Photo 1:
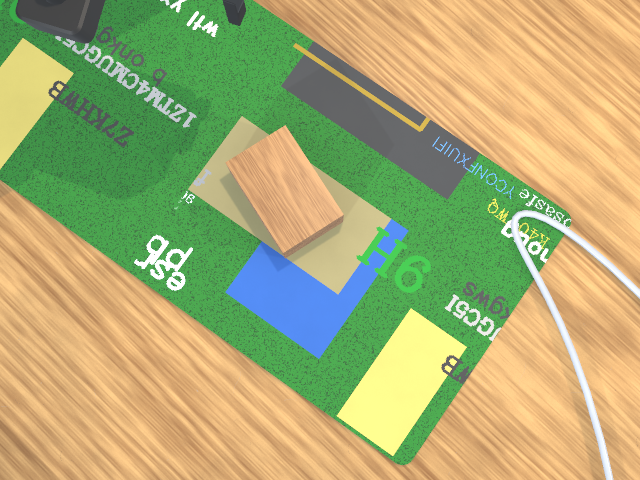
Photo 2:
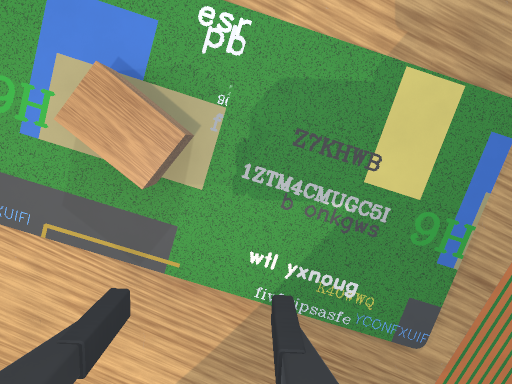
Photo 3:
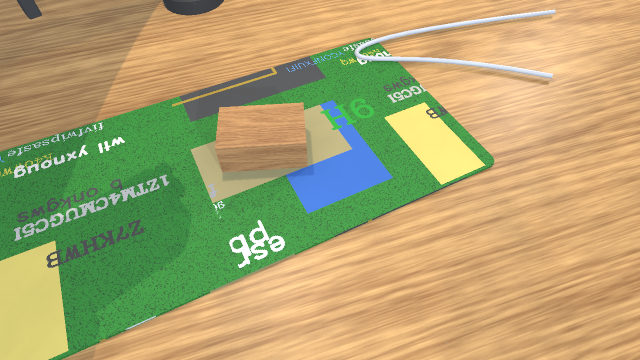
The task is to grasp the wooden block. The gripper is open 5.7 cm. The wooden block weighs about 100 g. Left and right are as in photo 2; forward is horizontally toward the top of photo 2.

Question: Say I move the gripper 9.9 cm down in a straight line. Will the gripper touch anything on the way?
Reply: No.
